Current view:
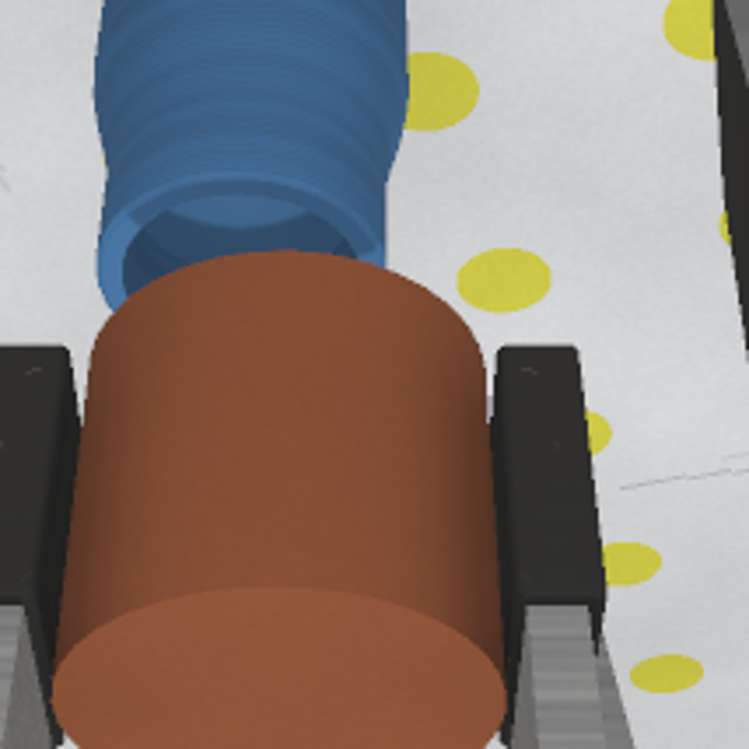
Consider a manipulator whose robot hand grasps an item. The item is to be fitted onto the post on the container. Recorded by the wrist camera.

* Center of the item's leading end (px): [287, 379]
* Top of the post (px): [241, 279]
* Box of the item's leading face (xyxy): [89, 248, 484, 492]
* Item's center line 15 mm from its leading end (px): [283, 563]
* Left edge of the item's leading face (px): [89, 372]
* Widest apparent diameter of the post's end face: 280 px
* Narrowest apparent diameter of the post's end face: 189 px
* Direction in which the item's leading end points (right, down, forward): [0.00, -0.75, 0.66]
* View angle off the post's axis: 48 deg
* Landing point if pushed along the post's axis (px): [292, 231]
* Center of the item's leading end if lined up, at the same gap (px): [234, 427]
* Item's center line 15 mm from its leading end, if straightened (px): [282, 560]
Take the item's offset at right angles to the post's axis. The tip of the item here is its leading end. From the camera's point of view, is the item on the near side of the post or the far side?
The near side.
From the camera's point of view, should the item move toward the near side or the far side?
Toward the far side.
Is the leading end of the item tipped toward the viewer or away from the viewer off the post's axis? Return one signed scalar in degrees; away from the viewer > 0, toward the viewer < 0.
-1
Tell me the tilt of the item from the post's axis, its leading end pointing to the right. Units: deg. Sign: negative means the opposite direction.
0
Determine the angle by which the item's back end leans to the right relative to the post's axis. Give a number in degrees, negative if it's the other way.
0
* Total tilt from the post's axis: 1 deg
